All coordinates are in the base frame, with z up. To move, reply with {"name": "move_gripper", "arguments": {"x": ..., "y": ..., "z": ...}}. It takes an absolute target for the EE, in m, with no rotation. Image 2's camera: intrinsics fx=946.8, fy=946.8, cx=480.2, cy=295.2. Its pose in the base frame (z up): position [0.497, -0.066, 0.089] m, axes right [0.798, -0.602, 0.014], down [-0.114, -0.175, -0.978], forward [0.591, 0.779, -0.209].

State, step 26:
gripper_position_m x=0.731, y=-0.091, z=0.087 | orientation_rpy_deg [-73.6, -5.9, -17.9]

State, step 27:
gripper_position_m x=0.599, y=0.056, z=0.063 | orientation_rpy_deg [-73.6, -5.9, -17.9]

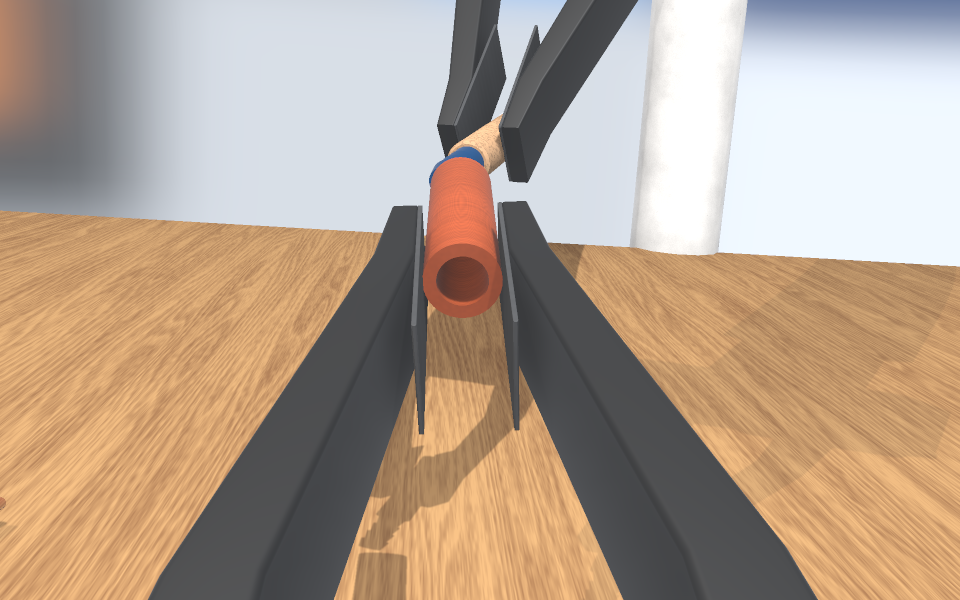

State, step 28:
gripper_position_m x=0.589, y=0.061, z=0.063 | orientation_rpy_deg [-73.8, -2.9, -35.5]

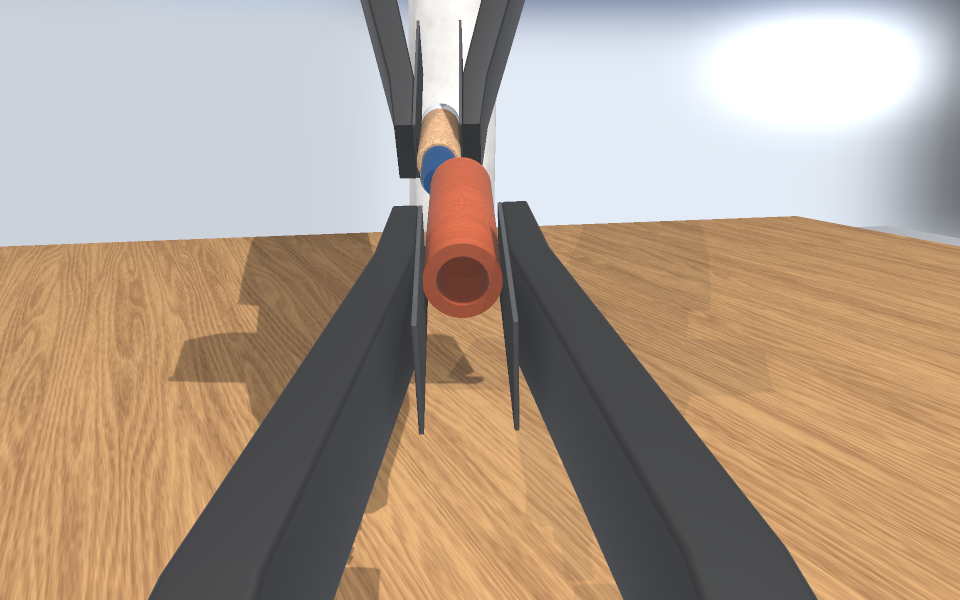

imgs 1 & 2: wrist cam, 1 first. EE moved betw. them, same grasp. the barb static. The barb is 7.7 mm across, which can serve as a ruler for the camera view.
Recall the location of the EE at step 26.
x=0.731, y=-0.091, z=0.087
